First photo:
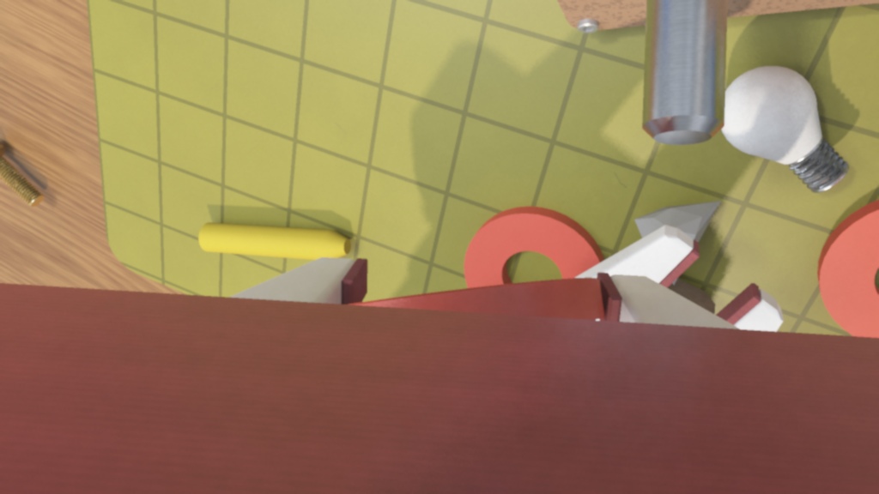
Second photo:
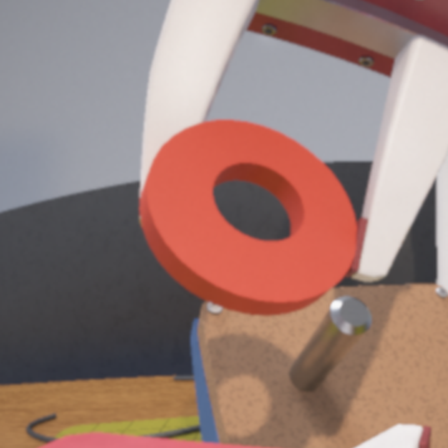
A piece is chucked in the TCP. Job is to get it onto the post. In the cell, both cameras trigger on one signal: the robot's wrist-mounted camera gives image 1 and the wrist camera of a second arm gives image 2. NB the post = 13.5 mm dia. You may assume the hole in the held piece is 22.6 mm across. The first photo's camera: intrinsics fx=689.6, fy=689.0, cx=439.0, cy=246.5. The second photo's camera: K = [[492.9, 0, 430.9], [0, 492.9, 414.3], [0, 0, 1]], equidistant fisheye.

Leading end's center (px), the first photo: x=447, y=298
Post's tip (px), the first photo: x=682, y=137
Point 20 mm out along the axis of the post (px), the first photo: x=678, y=252
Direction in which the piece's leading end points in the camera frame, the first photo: [-0.12, -0.99, 0.11]
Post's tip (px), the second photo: x=354, y=312
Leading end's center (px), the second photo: x=248, y=217
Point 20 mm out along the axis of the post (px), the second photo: x=382, y=276
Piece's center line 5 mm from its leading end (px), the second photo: x=257, y=204
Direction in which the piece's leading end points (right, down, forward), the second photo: [-0.65, 0.29, 0.70]
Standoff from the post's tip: 30.0 mm
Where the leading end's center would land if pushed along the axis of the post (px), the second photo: x=226, y=286
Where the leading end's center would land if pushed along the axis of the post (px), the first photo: x=457, y=128
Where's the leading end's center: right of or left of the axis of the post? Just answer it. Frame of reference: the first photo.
Left
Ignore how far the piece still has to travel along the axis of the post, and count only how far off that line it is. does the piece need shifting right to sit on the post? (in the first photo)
yes
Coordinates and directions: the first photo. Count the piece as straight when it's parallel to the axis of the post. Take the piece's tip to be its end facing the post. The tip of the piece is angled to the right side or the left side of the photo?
It is angled to the left side.
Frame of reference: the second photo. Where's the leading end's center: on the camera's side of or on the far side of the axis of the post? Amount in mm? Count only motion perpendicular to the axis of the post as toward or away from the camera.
Camera's side, 12.7 mm
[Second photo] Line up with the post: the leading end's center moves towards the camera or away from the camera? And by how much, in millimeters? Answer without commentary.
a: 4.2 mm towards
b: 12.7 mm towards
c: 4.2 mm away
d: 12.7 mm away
d
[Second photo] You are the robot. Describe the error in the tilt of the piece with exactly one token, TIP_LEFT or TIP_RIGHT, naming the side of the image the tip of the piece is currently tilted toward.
TIP_LEFT
